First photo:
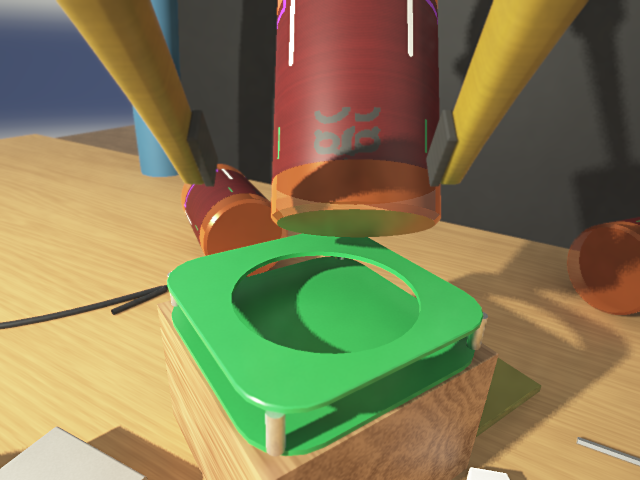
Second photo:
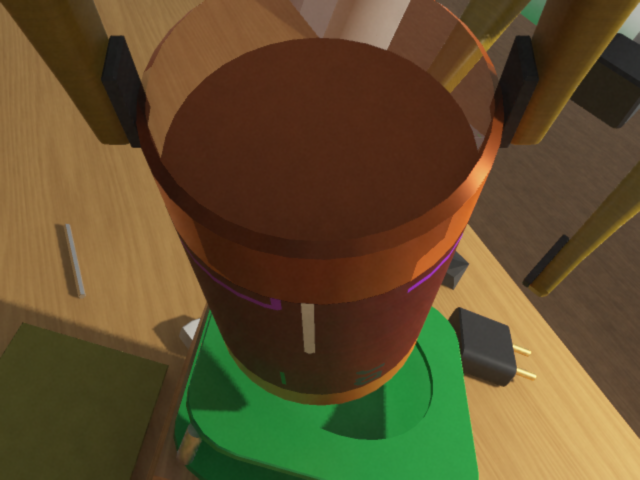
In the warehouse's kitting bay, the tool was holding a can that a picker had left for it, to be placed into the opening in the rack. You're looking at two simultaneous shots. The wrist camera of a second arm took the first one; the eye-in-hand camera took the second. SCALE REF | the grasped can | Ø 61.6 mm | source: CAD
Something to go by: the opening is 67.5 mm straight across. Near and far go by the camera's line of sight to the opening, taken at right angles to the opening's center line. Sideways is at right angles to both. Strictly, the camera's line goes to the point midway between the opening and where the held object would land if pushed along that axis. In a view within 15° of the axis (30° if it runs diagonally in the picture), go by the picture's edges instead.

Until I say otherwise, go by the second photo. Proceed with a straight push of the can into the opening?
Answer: Not yet. Swing the can's top 8 degrees to the right and 32 degrees away from the viewer, pivoting on its lower end. Shift the can 13.4 mm to the right and 10.1 mm away from the viewer. Then slide it straight in.
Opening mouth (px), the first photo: [326, 292]
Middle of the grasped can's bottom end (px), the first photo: [354, 225]
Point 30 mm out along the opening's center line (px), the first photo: [330, 215]
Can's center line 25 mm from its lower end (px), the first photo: [355, 160]
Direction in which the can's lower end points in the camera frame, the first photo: [-0.02, 0.99, -0.12]
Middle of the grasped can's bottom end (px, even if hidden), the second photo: [320, 305]
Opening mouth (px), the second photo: [342, 351]
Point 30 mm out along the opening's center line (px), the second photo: [379, 289]
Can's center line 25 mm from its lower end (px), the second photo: [320, 271]
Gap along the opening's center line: 21.0 mm
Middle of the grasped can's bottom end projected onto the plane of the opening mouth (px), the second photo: [296, 349]
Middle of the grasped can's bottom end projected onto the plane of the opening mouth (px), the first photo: [350, 275]
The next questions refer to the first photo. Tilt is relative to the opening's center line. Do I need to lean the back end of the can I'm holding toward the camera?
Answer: Yes.
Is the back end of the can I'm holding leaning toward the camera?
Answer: No.
